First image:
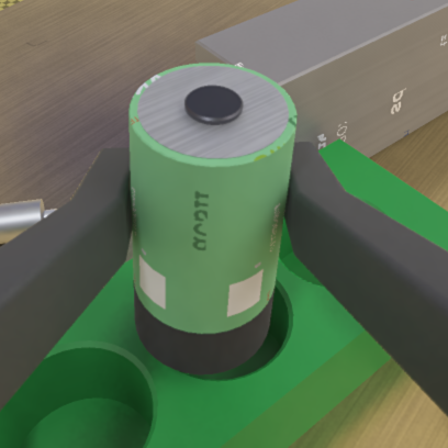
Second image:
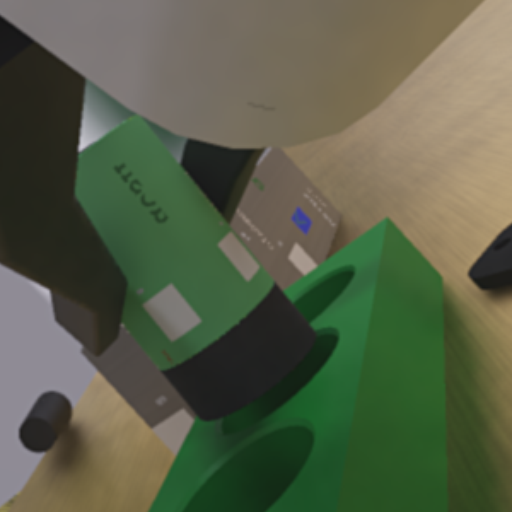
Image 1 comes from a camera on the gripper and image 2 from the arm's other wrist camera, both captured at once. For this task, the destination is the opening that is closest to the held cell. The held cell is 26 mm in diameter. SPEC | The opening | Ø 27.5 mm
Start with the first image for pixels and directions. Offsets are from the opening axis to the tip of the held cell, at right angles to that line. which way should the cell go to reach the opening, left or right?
right
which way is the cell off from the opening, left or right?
left
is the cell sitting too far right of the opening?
no
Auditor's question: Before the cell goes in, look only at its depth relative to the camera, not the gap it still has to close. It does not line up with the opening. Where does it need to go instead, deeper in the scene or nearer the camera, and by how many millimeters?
Deeper in the scene, 2.7 mm
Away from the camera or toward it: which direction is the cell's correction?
Away from the camera.
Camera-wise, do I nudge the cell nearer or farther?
farther
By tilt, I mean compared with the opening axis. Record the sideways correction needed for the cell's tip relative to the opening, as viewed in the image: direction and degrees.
Right, 3°
